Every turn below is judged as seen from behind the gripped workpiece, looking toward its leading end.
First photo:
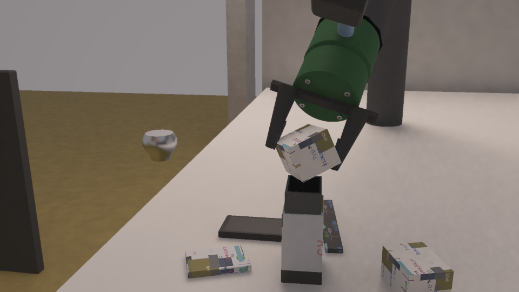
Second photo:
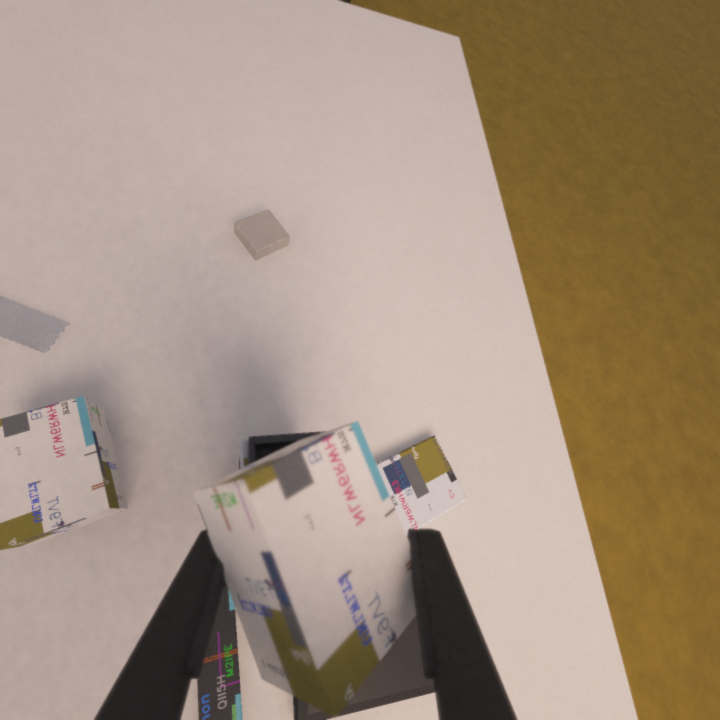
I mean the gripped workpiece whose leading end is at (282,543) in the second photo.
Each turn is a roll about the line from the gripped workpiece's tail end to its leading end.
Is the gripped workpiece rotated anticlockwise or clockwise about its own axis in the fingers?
anticlockwise
